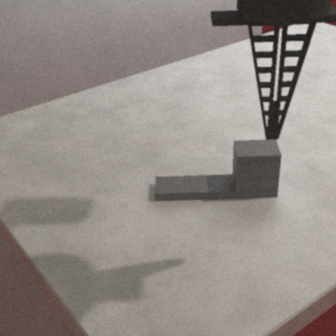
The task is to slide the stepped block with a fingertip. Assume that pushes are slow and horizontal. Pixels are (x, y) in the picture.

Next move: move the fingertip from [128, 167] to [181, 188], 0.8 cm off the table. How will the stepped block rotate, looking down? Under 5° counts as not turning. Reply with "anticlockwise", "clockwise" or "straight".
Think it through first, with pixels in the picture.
In the picture, it goes mostly right.
The center of mass is at [239, 173]. Projected to the push's height, it's at [238, 184].
The push's line passes below the center of mass.
Pushing right, below the center of mass, turns it counterclockwise.
Answer: anticlockwise
